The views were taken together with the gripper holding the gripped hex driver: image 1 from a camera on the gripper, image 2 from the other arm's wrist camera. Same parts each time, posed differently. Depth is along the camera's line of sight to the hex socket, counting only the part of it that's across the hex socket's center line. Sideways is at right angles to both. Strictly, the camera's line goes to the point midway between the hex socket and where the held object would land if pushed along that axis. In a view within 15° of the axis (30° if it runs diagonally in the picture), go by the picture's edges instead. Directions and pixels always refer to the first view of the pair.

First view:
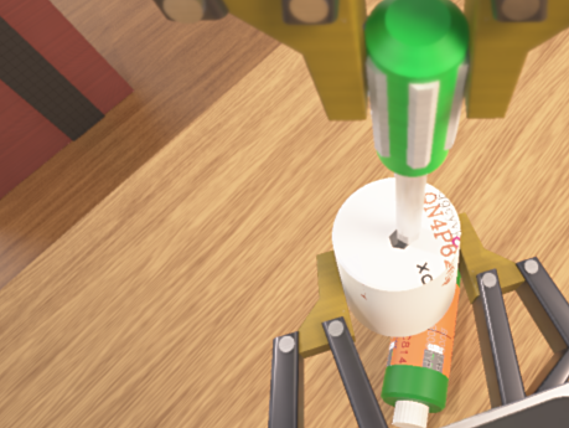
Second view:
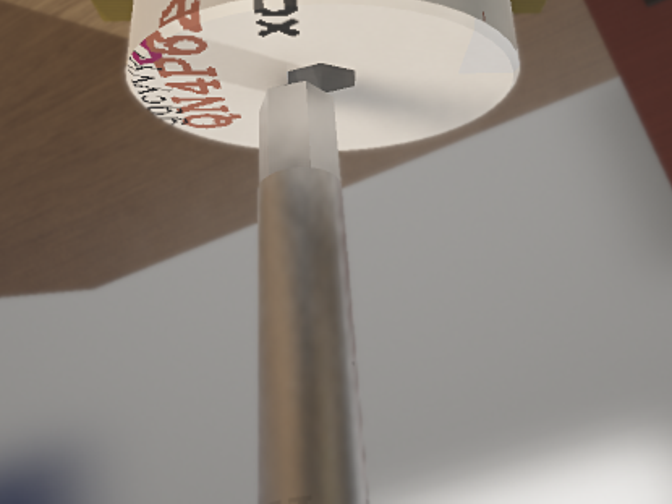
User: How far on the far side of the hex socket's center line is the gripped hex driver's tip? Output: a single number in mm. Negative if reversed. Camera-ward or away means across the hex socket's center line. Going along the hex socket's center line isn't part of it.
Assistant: +0.7

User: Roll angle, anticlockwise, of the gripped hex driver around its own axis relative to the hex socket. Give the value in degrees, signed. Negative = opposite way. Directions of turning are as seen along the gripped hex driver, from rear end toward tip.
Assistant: -16.9

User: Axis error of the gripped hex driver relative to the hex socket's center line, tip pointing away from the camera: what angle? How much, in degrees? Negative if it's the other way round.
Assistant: +15.3

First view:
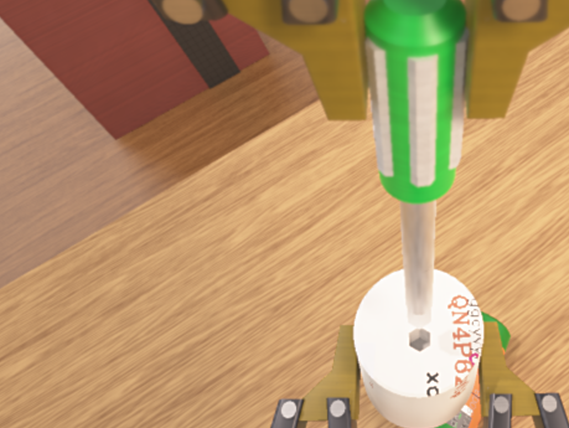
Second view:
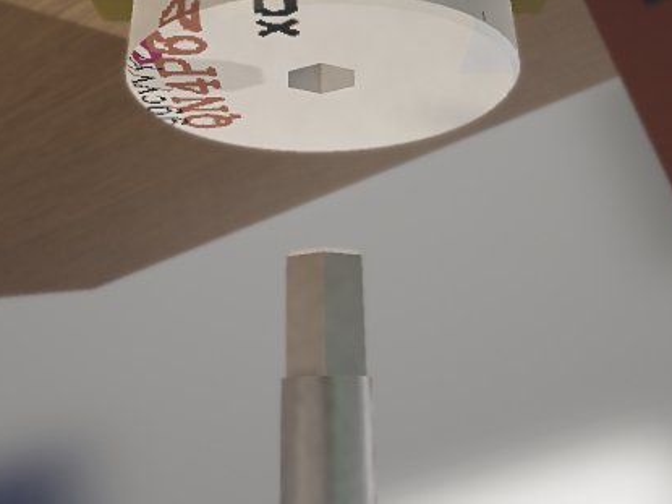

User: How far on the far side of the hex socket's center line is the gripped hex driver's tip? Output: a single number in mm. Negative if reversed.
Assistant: 0.0

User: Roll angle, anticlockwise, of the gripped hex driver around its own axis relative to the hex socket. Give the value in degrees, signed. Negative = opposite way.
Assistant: 0.0

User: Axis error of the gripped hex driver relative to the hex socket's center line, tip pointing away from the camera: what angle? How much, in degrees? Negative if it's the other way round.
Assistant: 0.0

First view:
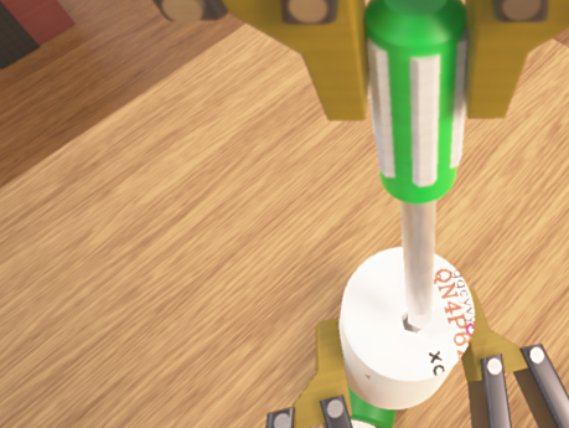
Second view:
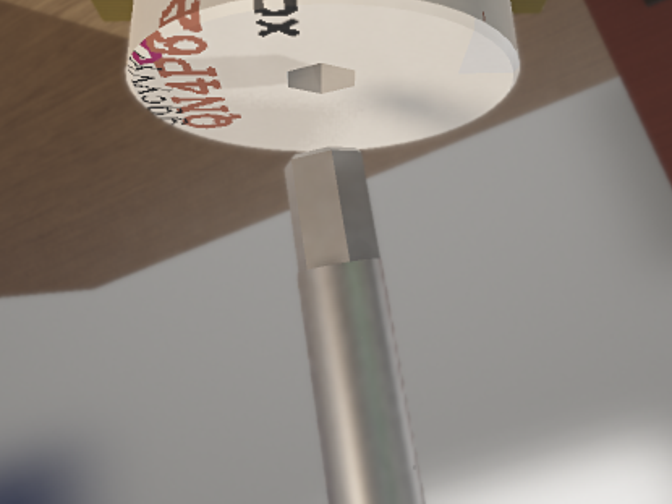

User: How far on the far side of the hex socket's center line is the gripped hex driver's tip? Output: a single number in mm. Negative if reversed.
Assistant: -1.3

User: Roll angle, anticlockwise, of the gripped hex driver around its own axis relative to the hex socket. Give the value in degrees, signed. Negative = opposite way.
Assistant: -12.4

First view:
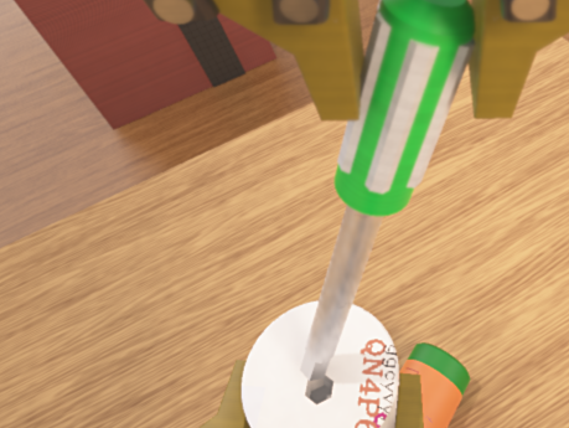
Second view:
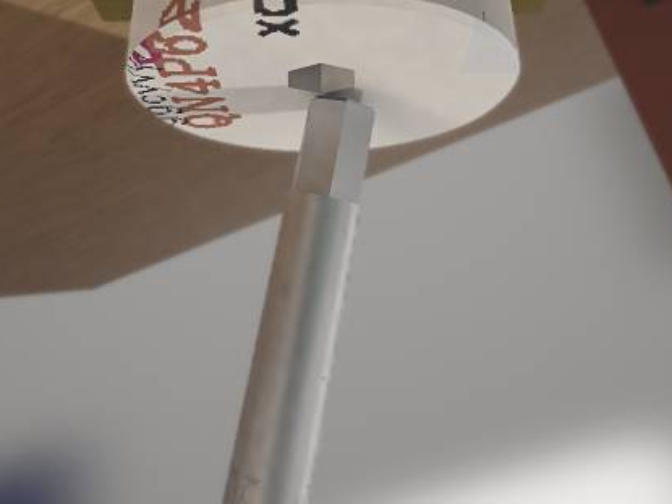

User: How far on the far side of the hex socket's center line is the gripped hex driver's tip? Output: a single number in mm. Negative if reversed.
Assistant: +5.0

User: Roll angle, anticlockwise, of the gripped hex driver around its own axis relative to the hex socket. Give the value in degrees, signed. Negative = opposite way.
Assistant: -8.6

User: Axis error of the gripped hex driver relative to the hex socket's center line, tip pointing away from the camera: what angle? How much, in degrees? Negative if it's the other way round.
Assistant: -3.0

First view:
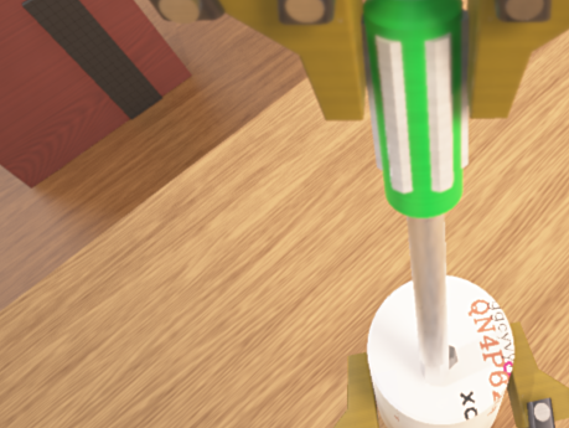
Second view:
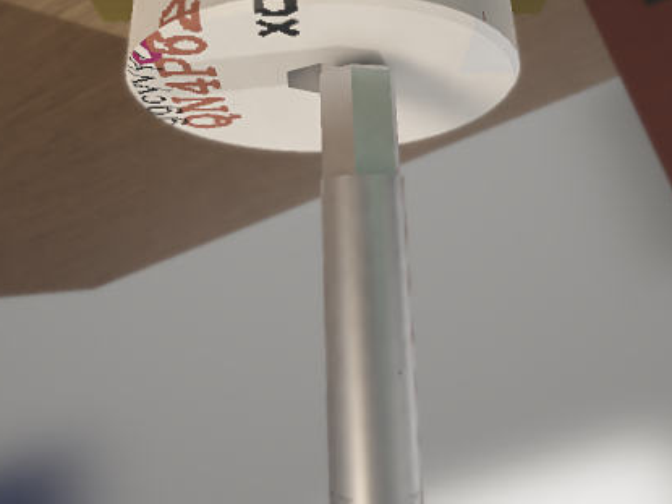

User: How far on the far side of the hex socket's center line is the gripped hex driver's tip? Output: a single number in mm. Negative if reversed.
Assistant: -4.7

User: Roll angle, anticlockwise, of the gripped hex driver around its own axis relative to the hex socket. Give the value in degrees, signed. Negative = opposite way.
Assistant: +11.7

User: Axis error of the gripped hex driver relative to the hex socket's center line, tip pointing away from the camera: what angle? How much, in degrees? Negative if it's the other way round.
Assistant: -9.3
